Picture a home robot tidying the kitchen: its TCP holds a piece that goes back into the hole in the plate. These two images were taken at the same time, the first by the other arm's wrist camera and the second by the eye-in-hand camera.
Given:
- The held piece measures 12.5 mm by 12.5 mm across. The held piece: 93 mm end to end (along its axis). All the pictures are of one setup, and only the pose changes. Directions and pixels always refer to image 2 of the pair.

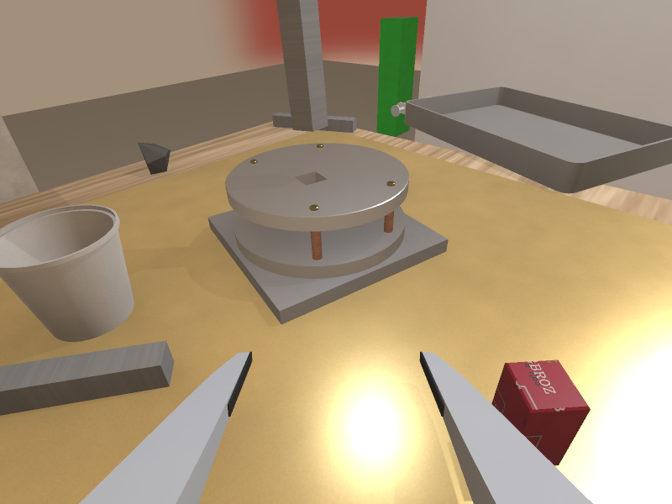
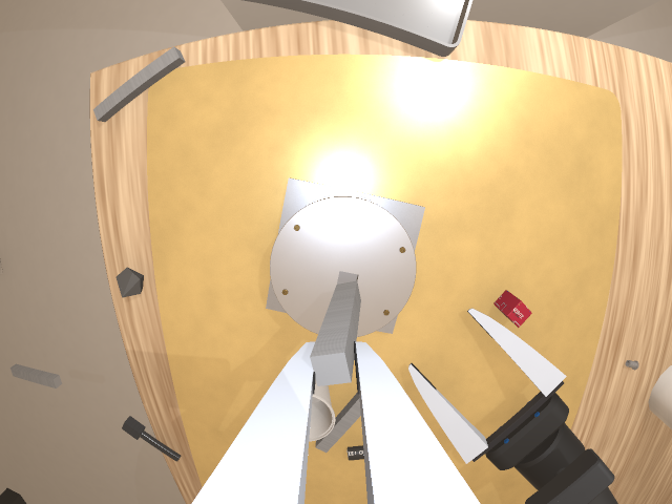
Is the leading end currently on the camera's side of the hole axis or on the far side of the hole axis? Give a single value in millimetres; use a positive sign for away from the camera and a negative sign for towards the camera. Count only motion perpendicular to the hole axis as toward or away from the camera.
-1.2
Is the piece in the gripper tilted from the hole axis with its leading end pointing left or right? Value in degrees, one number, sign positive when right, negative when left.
5
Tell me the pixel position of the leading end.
(348, 292)
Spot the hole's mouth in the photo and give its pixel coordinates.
(347, 282)

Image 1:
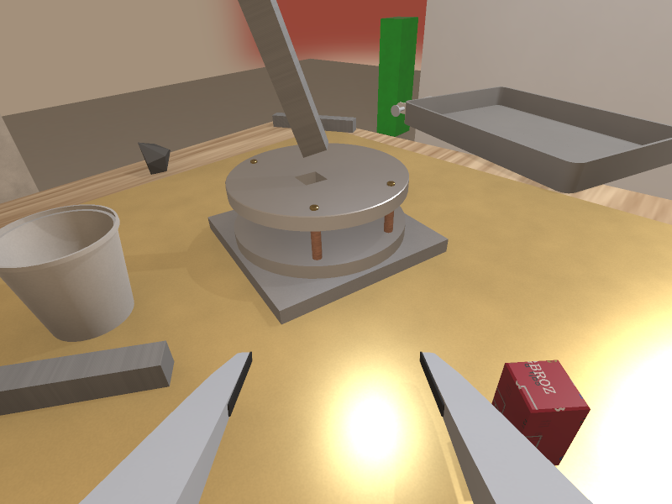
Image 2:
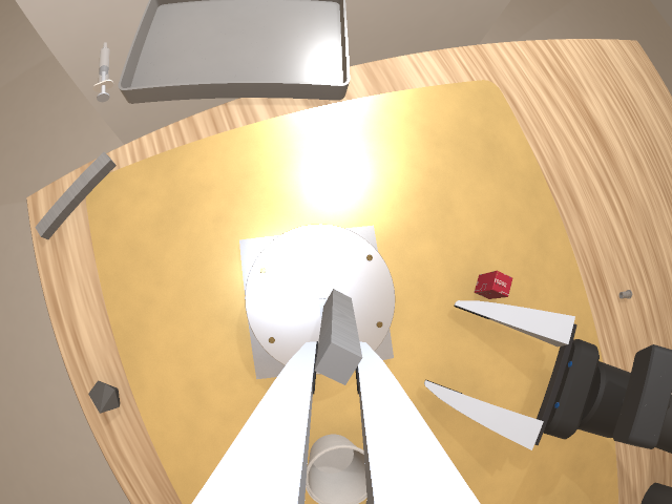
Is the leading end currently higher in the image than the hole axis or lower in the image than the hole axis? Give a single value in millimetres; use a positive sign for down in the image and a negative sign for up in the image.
-2.9
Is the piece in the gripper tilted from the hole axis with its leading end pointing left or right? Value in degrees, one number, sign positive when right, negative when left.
8
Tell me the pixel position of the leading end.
(337, 302)
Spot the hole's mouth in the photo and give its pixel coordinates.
(329, 307)

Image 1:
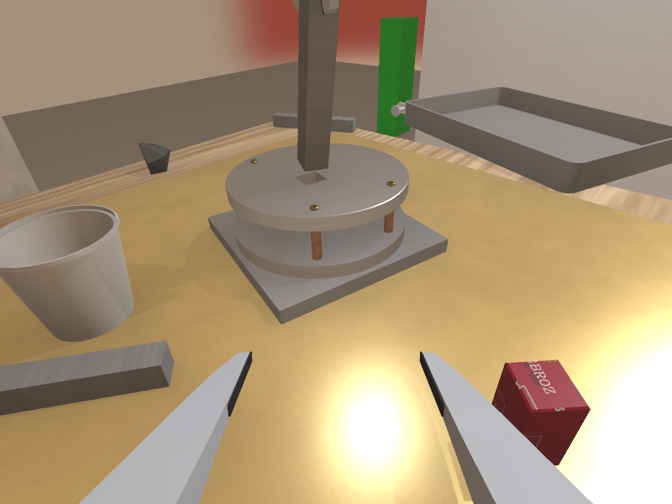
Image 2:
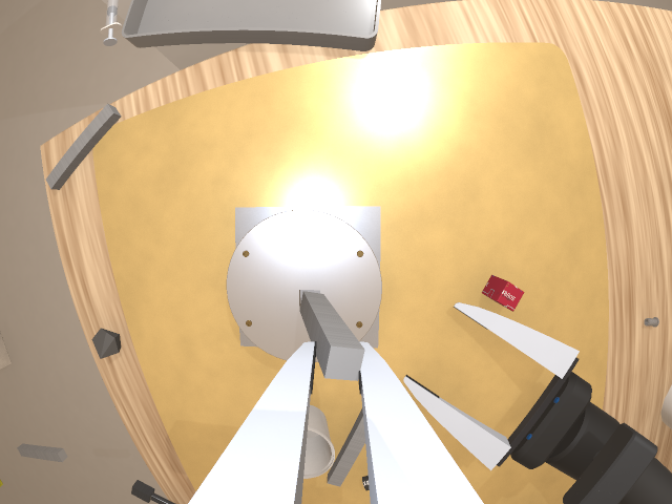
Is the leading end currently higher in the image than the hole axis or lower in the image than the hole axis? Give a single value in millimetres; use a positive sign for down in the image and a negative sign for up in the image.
-0.6
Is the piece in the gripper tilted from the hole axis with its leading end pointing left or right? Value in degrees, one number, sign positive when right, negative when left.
-11
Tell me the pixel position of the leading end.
(311, 302)
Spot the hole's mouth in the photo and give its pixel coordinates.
(309, 300)
